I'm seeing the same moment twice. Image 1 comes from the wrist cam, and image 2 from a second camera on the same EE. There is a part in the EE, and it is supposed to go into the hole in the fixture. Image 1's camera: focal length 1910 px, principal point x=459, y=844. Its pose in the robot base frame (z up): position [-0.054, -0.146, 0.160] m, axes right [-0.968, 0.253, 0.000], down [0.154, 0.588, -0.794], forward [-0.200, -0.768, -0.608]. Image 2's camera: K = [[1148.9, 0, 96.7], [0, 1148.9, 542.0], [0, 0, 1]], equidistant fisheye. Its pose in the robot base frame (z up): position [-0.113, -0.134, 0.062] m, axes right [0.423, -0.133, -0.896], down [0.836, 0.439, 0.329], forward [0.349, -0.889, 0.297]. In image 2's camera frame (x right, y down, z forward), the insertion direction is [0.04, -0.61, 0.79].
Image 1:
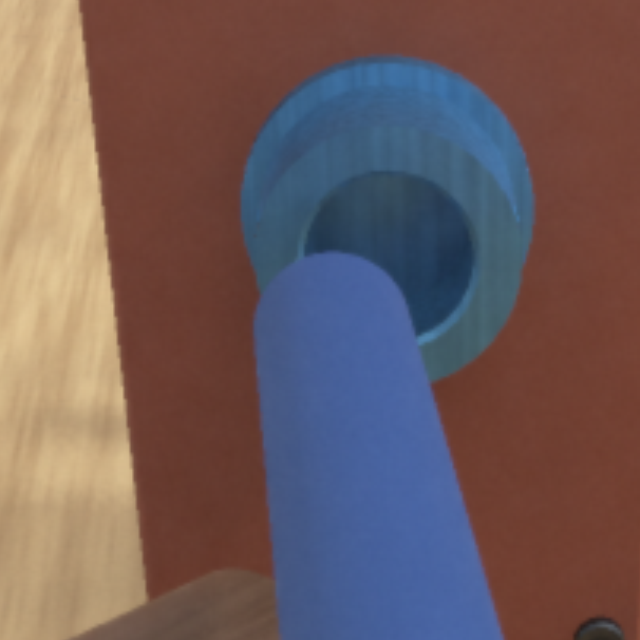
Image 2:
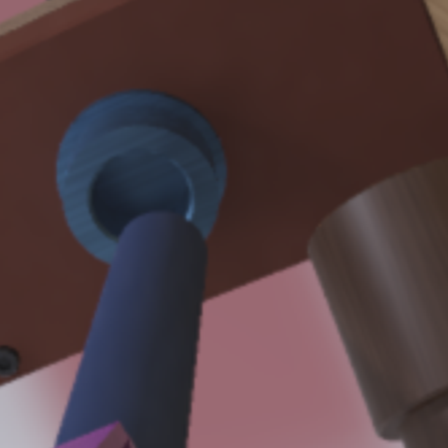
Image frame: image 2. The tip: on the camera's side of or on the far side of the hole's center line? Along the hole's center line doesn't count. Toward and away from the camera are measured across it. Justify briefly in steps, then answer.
Image 2: tip at x=162, y=254, hole at x=140, y=199
Image 1: tip at x=332, y=330, hole at x=388, y=262
Let g be the gap along the axis, d the offset away from image 2's camera, and s the offset to the right in image 2
s ≈ 3.4 mm
In image 2 it looks 8.5 mm out along the axis: 0.35 g + 0.94 d - 0.02 s = 8.5
In image 1 it looks 5.9 mm out along the axis: 0.35 g - 0.39 d + 0.85 s = 5.9
Solving: g = 13.3 mm, d = 4.2 mm
So: far side
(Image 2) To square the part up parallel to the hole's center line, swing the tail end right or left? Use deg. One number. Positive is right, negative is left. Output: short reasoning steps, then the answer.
Tip at x=162, y=254
50 mm back along its center line: x=131, y=399
If it were straight, that would be at x=166, y=419
The difference has a component of 34.9 px left
At about 8.4 px/mm, that's 34.9 / 8.4 = 4.2 mm
Its tail end leans asin(4.2 / 50) = 5° that way, so its tip points right
So: 5
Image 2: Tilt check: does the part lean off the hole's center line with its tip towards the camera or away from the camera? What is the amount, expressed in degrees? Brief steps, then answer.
If it were straight, the part would be seen about 23° from end-on
It's seen about 21° from end-on
Its tail end leans 23 - 21 = 2° towards the camera, so its tip points away from the camera
So: 2° away
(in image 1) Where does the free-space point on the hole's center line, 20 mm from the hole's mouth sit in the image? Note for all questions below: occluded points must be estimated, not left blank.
x=390, y=345
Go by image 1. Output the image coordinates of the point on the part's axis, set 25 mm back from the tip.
x=352, y=435
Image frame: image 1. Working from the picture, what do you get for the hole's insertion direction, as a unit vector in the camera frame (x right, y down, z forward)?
[-0.04, -0.61, 0.79]
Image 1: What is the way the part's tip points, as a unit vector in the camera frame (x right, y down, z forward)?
[-0.12, -0.56, 0.82]
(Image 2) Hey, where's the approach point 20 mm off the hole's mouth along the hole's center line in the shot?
x=140, y=245
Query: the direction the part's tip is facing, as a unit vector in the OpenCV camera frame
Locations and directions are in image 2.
[0.12, -0.57, 0.82]
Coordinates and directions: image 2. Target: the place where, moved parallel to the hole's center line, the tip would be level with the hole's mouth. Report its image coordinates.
x=161, y=223
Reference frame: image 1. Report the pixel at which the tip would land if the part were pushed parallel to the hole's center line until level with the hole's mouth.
x=334, y=276
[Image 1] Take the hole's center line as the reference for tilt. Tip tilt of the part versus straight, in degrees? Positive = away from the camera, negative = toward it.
+3°
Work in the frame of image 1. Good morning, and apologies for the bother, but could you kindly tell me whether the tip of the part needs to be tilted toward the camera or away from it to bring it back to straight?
Toward
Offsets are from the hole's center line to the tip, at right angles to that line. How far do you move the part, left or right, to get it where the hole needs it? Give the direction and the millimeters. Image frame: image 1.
5.2 mm right
